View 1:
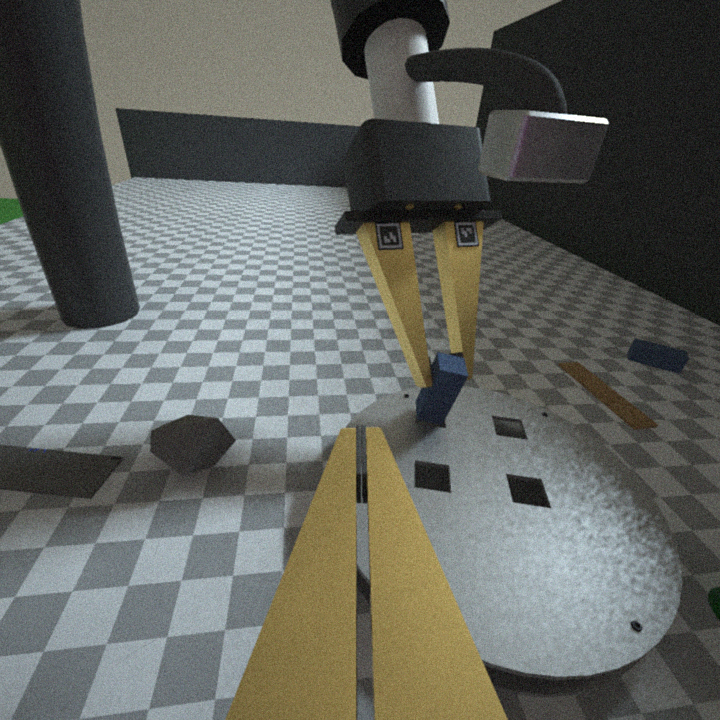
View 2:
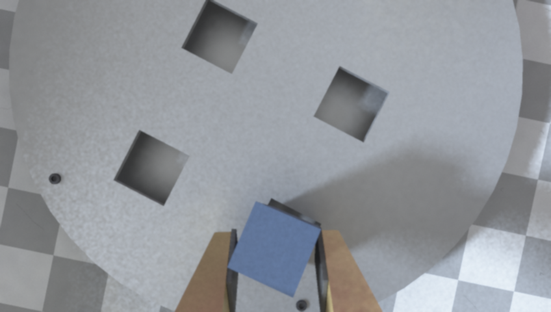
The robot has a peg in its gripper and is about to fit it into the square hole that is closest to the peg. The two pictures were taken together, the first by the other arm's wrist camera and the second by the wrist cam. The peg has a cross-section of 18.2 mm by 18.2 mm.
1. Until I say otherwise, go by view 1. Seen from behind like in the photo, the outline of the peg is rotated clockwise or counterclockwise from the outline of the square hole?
counterclockwise
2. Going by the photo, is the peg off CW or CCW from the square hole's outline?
It's off 5° CCW.
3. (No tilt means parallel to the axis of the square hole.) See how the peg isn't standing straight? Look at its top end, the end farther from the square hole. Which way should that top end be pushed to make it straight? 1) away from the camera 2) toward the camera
1
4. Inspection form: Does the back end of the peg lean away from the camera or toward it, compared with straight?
The back end leans 4° toward the camera.
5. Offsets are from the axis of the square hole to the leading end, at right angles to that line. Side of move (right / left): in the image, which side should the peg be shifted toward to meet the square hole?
Right
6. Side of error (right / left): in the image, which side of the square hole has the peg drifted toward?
Left
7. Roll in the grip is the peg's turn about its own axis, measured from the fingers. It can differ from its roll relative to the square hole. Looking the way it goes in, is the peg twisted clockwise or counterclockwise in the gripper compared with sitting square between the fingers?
It's twisted clockwise in the gripper.
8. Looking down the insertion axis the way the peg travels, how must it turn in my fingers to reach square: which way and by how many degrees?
Counterclockwise, 24 degrees
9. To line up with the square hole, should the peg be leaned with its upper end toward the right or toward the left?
Its upper end should be leaned toward the left.
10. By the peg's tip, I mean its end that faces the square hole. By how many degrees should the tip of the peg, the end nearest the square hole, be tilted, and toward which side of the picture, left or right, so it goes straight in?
11° to the right
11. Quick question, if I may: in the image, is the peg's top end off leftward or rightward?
It is off 11° rightward.
